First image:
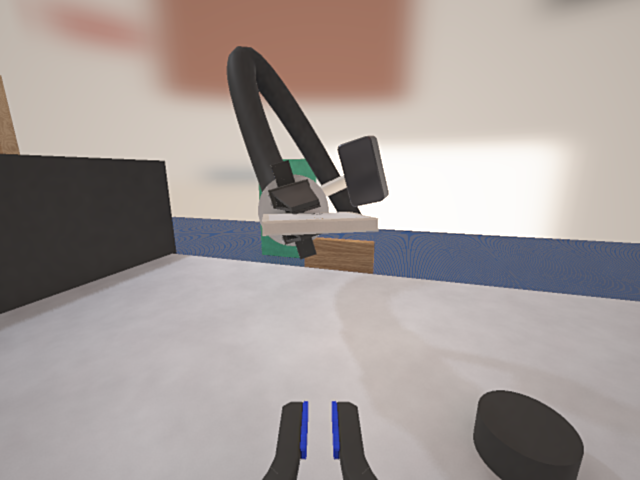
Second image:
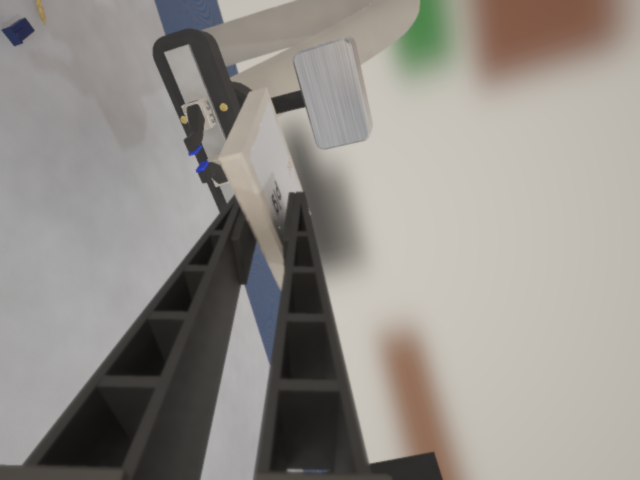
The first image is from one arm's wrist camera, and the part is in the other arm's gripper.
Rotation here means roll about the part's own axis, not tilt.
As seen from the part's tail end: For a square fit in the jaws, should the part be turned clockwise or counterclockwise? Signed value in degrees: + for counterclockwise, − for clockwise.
-15
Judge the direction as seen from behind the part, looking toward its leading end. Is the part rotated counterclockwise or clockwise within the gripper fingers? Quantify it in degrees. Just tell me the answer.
counterclockwise, 15 degrees
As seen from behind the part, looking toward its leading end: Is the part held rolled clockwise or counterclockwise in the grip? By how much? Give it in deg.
counterclockwise, 15 degrees
